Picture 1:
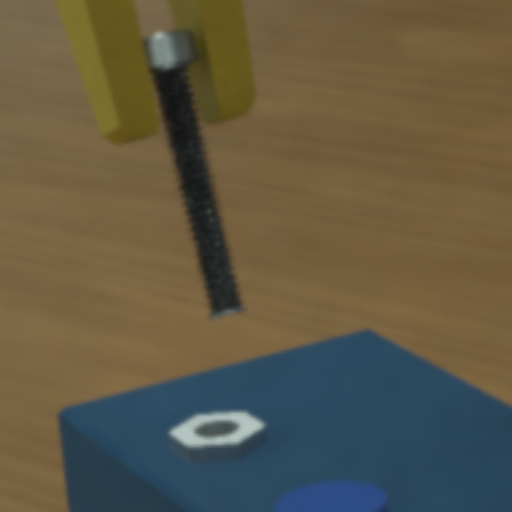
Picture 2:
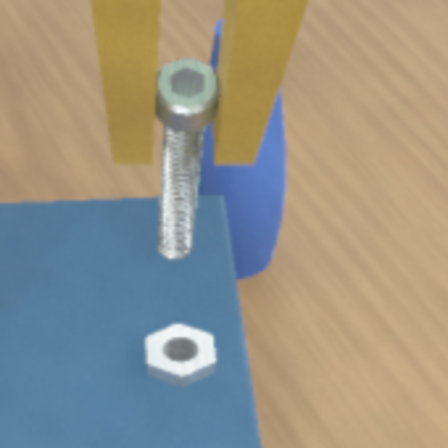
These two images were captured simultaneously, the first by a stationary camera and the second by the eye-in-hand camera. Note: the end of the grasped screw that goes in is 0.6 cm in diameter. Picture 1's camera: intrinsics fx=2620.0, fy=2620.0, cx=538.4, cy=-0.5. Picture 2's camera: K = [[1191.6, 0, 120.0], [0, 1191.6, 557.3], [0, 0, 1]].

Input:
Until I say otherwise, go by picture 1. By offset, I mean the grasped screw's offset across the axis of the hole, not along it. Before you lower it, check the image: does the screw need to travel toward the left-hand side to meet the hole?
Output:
Yes

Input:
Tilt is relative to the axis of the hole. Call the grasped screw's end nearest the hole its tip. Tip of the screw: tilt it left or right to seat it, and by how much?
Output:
Left by 8.0°

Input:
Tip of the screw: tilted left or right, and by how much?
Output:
Right by 8.0°

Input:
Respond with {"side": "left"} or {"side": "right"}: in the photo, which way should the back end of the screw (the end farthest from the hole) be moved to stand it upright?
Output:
{"side": "right"}

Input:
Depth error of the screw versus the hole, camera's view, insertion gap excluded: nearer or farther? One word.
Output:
nearer

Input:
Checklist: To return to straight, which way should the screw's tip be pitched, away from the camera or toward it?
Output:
The tip should be pitched 18.6° away from the camera.
